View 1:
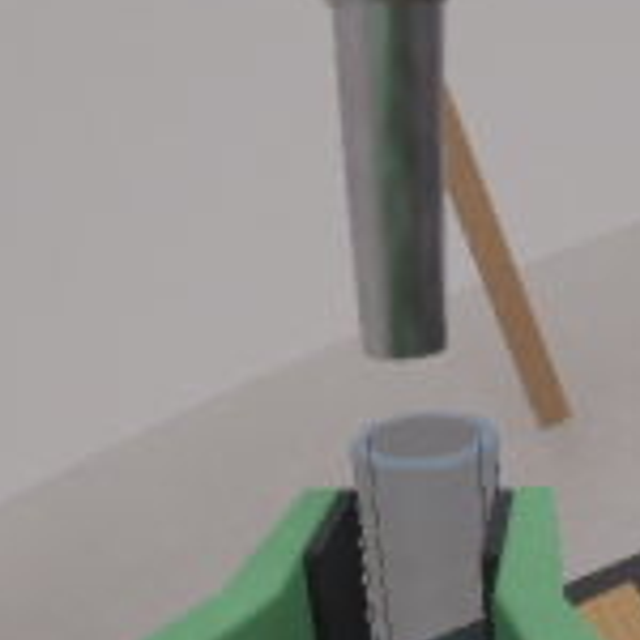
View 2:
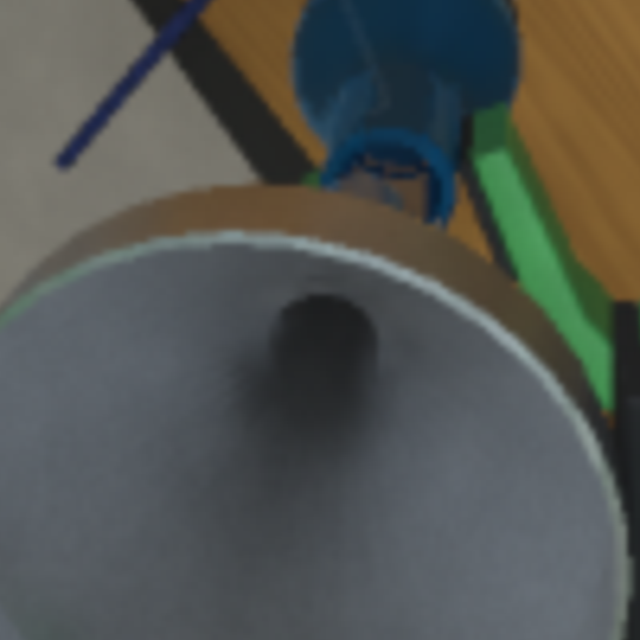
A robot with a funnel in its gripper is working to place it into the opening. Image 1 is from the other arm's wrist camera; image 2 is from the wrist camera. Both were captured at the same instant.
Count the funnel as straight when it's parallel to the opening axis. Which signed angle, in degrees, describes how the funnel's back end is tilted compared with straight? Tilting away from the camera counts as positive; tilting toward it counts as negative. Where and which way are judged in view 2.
-3°

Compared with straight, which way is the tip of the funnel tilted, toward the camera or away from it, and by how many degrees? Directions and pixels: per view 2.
Away from the camera, 3°

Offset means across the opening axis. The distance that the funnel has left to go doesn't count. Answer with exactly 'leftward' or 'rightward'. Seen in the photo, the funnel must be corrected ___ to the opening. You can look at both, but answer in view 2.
rightward

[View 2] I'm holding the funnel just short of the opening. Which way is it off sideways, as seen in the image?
Left.

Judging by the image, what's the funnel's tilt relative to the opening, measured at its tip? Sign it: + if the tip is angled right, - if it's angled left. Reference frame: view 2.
2°

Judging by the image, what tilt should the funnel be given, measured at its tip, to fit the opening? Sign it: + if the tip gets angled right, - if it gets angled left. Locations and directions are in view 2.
-2°

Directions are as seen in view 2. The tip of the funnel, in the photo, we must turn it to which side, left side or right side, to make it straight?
left
